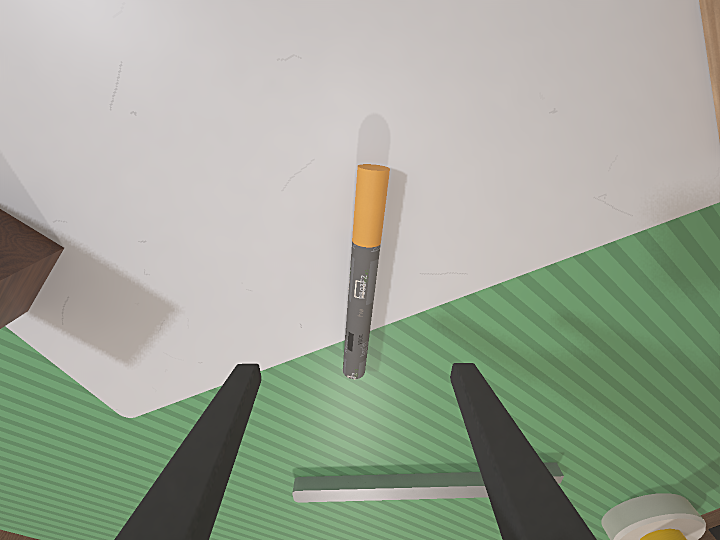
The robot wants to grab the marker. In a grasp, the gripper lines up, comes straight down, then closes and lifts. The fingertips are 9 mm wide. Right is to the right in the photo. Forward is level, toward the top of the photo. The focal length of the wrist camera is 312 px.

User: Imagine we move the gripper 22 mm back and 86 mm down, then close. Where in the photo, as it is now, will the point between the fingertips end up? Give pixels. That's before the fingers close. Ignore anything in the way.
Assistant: [356, 288]

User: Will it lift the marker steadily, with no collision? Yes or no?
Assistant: Yes

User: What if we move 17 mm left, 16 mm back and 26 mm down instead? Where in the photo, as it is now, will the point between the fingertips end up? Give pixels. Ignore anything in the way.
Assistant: [316, 352]

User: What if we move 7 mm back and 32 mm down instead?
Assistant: [355, 325]

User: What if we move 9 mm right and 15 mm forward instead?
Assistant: [384, 335]

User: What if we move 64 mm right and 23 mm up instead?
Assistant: [592, 434]
